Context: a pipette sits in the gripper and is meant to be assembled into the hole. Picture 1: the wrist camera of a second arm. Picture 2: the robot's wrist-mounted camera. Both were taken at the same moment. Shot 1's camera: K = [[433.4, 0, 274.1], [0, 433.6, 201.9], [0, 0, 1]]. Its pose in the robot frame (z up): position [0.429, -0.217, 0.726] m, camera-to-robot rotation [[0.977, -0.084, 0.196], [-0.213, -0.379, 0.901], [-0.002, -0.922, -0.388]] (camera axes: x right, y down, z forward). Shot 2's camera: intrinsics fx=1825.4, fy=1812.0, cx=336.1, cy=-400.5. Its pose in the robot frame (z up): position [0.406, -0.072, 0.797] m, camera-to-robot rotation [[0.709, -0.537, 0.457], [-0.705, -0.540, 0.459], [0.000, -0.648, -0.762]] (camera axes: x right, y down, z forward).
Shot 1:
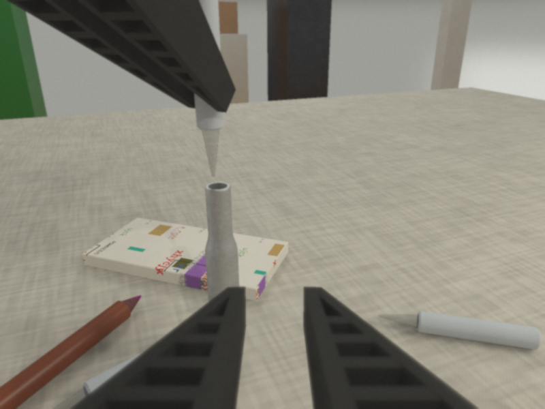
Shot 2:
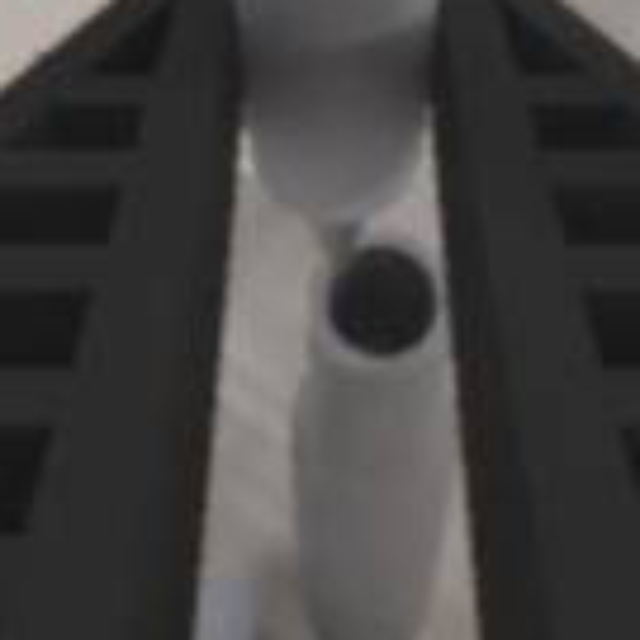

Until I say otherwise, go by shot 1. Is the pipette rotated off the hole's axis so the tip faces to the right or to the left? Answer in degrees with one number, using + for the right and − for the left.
0
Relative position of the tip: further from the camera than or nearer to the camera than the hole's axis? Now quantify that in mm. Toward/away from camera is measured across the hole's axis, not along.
3.2 mm further
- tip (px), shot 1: [213, 176]
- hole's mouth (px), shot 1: [217, 186]
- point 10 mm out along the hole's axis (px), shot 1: [216, 163]
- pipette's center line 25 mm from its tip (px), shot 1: [209, 119]
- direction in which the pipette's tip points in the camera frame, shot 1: [0.00, 0.92, 0.39]
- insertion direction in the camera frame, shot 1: [0.00, 0.92, 0.39]
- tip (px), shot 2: [336, 265]
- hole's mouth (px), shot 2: [381, 300]
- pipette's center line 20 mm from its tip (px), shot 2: [336, 152]
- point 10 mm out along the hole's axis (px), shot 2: [384, 250]
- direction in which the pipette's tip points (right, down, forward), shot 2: [0.00, 0.65, 0.76]
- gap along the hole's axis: 3.4 mm
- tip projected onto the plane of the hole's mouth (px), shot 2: [336, 281]
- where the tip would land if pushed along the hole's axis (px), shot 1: [213, 183]
